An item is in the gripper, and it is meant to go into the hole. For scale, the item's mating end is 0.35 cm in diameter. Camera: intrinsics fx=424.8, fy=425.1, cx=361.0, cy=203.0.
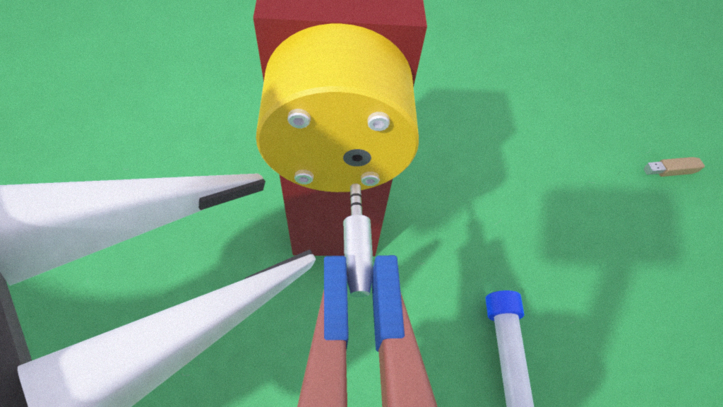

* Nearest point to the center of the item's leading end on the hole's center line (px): [357, 185]
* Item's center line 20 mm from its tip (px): [357, 238]
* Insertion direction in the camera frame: [-0.01, -0.85, 0.52]
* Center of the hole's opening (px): [357, 157]
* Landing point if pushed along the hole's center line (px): [355, 158]
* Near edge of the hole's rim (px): [357, 154]
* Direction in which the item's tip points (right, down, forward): [-0.04, -0.85, 0.53]
